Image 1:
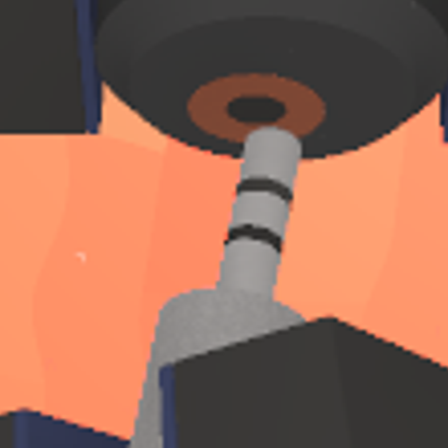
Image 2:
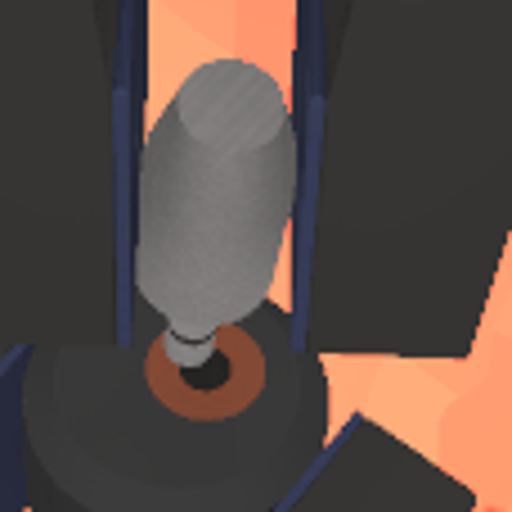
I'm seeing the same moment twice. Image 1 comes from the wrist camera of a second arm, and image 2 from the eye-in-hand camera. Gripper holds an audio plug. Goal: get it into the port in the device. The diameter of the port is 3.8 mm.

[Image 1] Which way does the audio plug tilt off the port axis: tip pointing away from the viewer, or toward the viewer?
Away
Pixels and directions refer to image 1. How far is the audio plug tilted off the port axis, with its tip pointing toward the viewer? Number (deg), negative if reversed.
-6
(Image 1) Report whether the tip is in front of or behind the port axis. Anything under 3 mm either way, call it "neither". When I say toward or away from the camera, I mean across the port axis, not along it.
neither
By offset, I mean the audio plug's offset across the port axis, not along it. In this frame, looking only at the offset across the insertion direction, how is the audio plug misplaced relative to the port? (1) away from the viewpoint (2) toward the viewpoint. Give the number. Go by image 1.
2
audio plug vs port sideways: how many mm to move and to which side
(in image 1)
1.2 mm, left
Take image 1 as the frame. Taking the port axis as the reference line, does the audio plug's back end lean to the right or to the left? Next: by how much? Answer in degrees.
Left, 8°
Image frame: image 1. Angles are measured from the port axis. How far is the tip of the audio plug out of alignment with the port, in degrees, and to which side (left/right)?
8 degrees, right
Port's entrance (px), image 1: [256, 109]
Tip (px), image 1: [275, 138]
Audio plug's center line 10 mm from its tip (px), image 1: [248, 273]
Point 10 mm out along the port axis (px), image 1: [251, 251]
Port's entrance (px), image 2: [205, 368]
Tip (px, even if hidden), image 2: [188, 346]
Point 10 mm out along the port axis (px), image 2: [211, 288]
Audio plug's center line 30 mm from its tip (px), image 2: [225, 139]
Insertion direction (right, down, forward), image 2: [-0.04, 0.44, 0.90]
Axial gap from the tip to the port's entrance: 2.4 mm
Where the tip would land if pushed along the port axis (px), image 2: [186, 365]
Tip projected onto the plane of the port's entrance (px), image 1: [276, 105]
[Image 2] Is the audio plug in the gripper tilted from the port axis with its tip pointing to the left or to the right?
Left
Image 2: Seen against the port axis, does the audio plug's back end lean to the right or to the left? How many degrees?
Right, 3°
